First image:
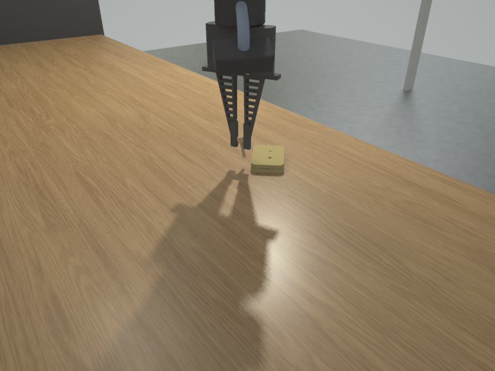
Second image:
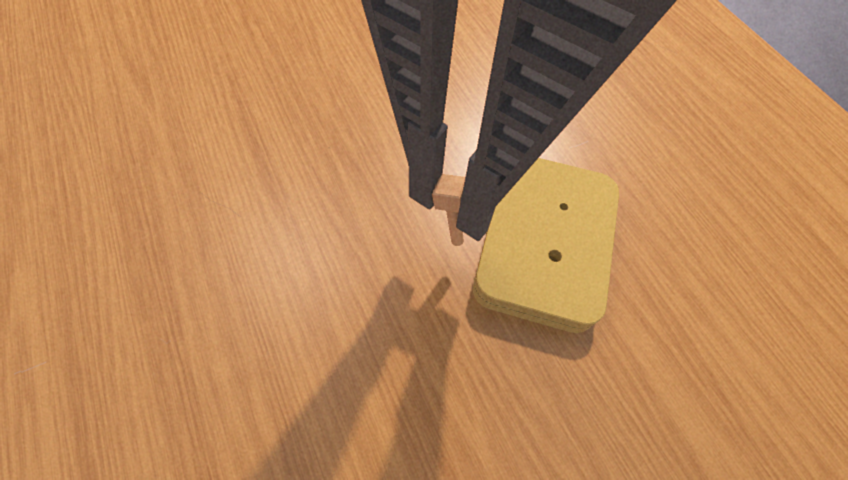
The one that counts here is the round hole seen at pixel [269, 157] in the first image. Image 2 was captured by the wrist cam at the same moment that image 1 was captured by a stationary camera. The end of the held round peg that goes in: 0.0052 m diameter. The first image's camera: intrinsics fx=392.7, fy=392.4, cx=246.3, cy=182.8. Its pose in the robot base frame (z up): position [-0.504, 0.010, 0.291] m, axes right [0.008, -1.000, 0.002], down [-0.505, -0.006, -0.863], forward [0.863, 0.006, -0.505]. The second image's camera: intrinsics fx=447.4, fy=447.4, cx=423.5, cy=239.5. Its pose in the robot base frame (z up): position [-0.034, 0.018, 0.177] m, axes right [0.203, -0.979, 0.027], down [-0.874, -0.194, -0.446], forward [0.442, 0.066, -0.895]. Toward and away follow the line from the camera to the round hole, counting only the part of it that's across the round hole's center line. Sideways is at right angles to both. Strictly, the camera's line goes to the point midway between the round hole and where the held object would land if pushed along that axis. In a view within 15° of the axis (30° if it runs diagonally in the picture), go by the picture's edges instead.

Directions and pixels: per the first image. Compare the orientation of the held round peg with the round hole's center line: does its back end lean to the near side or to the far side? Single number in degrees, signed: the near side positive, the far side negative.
-6
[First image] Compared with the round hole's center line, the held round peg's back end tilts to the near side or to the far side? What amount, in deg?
6° to the far side
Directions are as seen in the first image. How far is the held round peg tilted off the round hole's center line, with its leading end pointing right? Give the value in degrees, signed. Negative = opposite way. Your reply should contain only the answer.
+11
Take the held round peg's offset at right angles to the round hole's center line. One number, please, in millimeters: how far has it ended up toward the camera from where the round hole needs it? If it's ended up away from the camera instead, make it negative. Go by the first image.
+4 mm
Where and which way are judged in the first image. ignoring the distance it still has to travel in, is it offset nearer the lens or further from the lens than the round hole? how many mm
nearer the lens, 4 mm
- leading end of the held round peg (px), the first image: (244, 157)
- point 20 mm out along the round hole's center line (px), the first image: (270, 146)
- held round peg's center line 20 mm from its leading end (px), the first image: (242, 145)
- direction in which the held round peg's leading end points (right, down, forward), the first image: [0.19, 0.89, 0.41]
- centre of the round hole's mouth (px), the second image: (555, 255)
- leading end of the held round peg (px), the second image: (457, 240)
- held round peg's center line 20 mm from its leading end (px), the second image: (453, 210)
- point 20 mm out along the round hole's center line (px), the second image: (571, 233)
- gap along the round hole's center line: 2 mm
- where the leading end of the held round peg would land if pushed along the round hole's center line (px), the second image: (457, 243)
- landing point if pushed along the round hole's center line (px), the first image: (244, 158)
